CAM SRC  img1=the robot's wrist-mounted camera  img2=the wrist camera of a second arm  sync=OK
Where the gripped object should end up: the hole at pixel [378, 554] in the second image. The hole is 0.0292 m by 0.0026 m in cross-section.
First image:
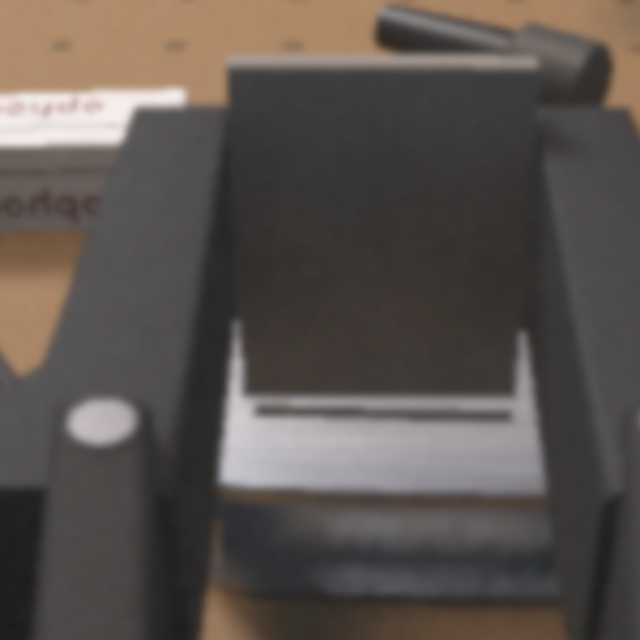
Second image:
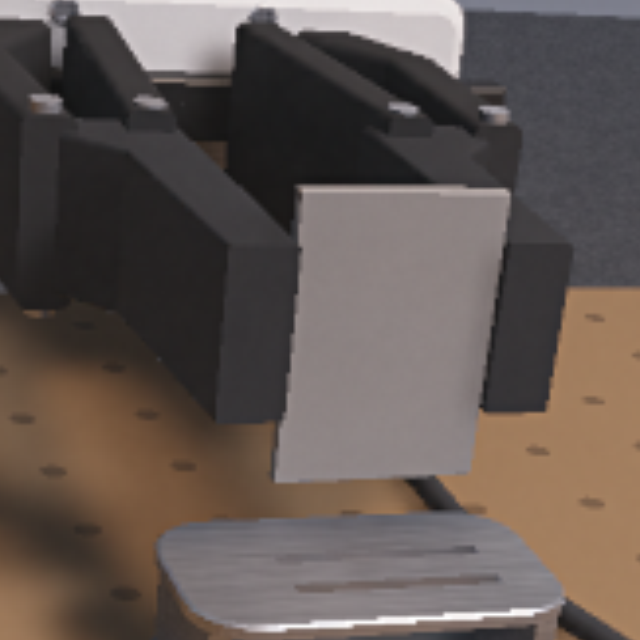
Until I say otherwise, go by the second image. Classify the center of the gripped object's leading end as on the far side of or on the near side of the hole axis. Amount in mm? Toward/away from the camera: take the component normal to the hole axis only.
Far side, 6 mm
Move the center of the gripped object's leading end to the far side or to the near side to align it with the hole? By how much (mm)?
Near side, 6 mm
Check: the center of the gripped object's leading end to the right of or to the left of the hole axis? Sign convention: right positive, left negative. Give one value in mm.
-2
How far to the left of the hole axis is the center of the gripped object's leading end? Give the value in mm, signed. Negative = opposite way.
2
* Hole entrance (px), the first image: [383, 414]
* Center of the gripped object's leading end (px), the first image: [379, 393]
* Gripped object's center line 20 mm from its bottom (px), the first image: [381, 237]
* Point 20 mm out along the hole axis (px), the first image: [385, 268]
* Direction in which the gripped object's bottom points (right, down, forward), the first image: [0.00, 0.87, 0.50]
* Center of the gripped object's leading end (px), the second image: [371, 476]
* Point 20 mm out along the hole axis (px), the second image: [395, 416]
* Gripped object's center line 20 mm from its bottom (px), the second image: [388, 336]
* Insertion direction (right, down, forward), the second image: [-0.13, 0.84, 0.52]
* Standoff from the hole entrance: 9 mm
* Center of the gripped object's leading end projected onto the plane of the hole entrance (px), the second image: [364, 533]
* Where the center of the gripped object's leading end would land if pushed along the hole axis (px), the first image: [378, 453]
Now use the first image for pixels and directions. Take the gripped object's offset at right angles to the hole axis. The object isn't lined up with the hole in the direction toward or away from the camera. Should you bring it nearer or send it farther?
Farther
